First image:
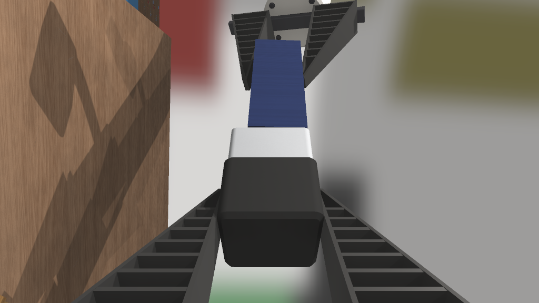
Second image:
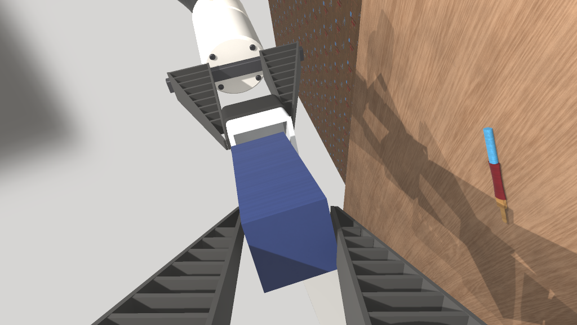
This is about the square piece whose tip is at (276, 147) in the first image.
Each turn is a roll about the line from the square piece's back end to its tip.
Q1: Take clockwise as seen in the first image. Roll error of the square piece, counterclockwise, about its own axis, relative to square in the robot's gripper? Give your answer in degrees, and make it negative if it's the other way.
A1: -13.3
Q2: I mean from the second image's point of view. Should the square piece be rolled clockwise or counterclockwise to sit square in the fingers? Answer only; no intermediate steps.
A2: clockwise
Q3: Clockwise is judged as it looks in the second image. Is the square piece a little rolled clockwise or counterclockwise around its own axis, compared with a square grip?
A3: counterclockwise
